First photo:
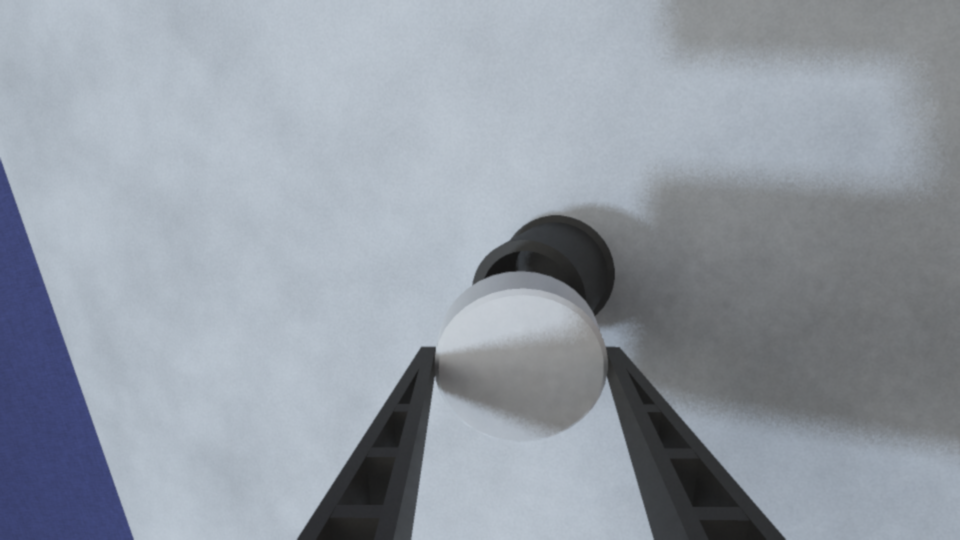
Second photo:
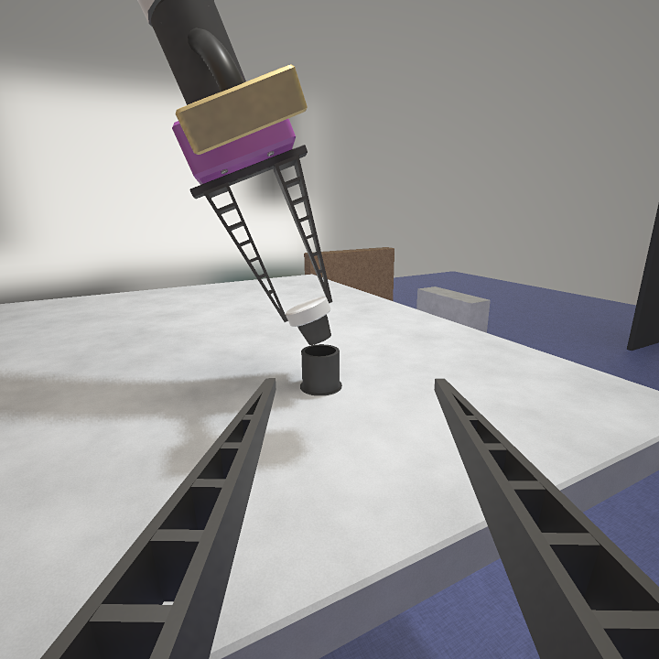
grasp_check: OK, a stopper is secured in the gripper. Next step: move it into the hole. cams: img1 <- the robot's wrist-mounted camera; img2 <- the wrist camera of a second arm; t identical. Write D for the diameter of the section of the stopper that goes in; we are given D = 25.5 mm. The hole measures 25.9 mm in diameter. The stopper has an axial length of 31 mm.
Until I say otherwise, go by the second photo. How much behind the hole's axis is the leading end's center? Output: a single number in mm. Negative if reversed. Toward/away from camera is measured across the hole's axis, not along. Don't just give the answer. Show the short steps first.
The second photo: leading end at [320, 339], hole at [320, 350]
The first photo: leading end at [515, 309], hole at [527, 298]
Let g be the gap along the axis, d the offset away from the second photo's camera, and s the offset to the right in the second photo
s ≈ 0.0 mm
In the second photo it looks 9.1 mm out along the axis: 0.94 g + 0.35 d = 9.1
In the first photo it looks 3.8 mm out along the axis: 0.39 g + 0.76 d + 0.52 s = 3.8
Solving: g = 9.7 mm, d = 0.0 mm
=> 0.0
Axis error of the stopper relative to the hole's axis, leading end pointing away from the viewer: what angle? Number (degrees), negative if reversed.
-4
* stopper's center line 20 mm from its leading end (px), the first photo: [518, 346]
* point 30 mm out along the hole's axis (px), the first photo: [487, 334]
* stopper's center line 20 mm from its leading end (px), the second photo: [310, 317]
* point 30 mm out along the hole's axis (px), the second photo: [319, 315]
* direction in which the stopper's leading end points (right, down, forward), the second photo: [0.37, 0.90, 0.23]
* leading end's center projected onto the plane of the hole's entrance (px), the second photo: [320, 350]
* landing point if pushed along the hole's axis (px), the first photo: [527, 299]
